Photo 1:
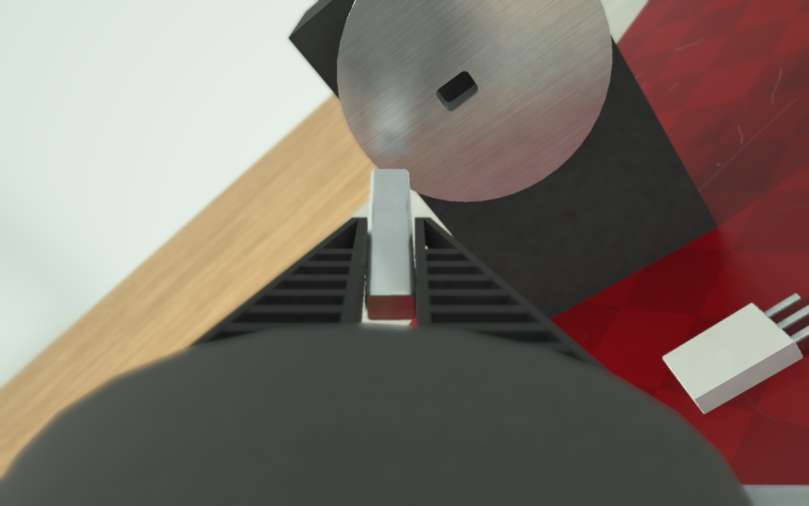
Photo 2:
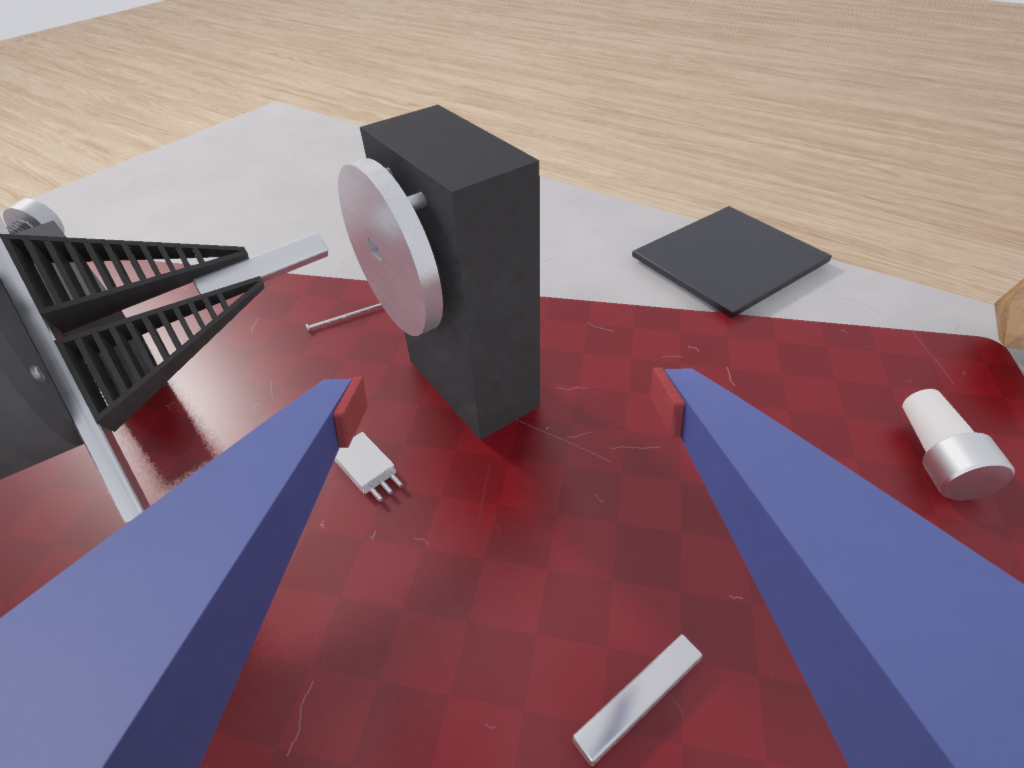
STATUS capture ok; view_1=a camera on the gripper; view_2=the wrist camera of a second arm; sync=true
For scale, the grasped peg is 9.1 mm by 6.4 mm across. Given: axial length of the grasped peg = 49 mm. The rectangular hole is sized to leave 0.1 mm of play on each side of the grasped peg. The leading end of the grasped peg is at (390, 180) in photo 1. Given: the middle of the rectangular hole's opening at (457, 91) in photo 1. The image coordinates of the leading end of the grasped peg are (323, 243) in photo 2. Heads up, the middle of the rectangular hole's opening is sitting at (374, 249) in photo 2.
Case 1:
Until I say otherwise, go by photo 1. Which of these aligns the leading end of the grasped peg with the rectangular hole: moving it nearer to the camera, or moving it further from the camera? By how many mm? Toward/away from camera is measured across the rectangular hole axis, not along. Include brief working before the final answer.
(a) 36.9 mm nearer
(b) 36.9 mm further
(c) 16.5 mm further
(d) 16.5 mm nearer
Photo 1: tip at (390, 180), rectangular hole at (457, 91)
Photo 2: tip at (323, 243), rectangular hole at (374, 249)
Let g be the gap along the axis, d the offset away from photo 1's camera, and s the offset to the right in photo 1
s ≈ -18.1 mm
In photo 1 it looks 15.7 mm out along the axis: 0.31 g + 0.93 d + 0.18 s = 15.7
In photo 2 it looks 17.7 mm out along the axis: 0.96 g + 0.25 d - 0.13 s = 17.7
Solving: g = 11.7 mm, d = 16.5 mm
=> d
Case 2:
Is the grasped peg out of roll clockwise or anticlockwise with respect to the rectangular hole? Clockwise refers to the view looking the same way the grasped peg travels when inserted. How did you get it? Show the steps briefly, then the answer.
Across its tip, its midline runs from (373, 180) to (407, 180)
Matched to the rectangular hole, that would run from (376, 189) to (403, 171)
So it's rolled about 37° clockwise
=> clockwise
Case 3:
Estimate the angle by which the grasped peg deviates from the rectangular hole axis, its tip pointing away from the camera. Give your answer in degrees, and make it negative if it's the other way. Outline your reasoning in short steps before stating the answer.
Tip at (390, 180)
30 mm back along its center line: (390, 248)
If it were straight, that would be at (388, 245)
The difference has a component of 3.3 px further from the camera
At about 4.26 px/mm, that's 3.3 / 4.26 = 0.8 mm
Its back end leans asin(0.8 / 30) = 2° that way, so its tip points nearer to the camera
=> -2
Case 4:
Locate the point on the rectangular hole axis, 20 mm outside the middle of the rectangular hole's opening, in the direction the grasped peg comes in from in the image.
(464, 120)
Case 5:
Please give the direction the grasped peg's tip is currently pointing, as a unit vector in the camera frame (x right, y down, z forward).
[-0.02, -0.55, 0.83]
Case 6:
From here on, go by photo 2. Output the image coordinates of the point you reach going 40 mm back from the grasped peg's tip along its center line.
(223, 283)
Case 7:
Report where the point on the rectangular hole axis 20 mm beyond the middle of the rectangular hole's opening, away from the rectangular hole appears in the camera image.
(324, 268)
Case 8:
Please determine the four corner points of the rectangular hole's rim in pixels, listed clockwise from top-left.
(367, 236), (378, 247), (381, 262), (370, 252)
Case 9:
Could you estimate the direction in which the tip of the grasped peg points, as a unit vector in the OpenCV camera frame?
[0.81, -0.45, 0.37]
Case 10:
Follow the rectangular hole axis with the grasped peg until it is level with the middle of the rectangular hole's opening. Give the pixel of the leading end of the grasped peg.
(350, 234)
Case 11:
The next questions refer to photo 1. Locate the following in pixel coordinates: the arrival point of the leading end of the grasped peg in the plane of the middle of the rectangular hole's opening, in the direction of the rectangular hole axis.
(390, 160)
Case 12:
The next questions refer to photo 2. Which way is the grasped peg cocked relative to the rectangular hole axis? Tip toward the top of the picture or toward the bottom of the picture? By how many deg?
up, 1 degree
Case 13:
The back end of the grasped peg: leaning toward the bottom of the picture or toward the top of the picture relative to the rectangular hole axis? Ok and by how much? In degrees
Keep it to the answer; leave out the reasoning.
down, 1 degree
